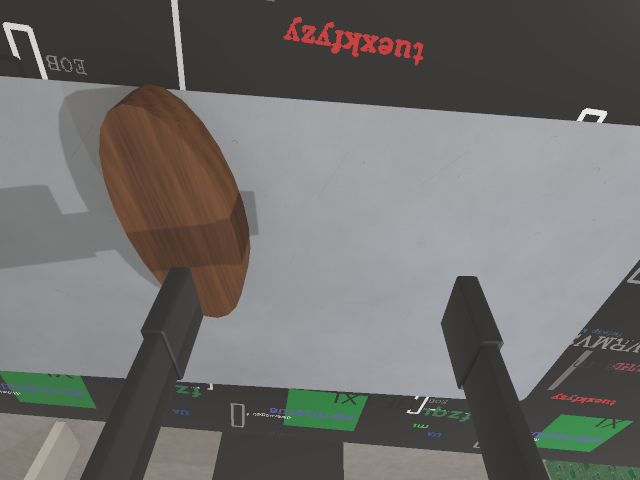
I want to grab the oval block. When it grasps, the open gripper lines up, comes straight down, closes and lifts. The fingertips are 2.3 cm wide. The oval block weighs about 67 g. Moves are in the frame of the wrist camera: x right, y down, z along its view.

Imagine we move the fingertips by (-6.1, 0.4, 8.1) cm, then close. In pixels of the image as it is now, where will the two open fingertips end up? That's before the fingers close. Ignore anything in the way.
(136, 280) and (291, 285)

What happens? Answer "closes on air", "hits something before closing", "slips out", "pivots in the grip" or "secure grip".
secure grip

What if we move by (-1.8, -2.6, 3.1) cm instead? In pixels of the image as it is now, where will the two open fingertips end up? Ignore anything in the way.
(179, 223) and (381, 229)

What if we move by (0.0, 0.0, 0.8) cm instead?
(204, 290) and (440, 297)
